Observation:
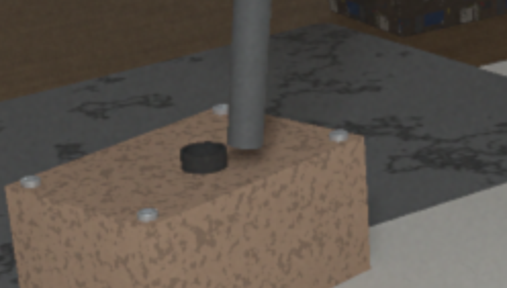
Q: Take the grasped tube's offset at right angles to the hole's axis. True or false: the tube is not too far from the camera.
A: True

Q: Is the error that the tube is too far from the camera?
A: No

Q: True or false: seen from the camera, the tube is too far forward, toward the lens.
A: True

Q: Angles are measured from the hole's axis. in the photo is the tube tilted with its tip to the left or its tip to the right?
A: left

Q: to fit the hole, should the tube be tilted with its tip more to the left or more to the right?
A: right

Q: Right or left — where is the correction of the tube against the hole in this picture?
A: Left

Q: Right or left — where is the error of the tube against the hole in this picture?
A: Right

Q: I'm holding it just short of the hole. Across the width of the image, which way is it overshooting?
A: To the right.

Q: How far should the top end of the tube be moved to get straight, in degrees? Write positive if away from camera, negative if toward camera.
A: -4.8°
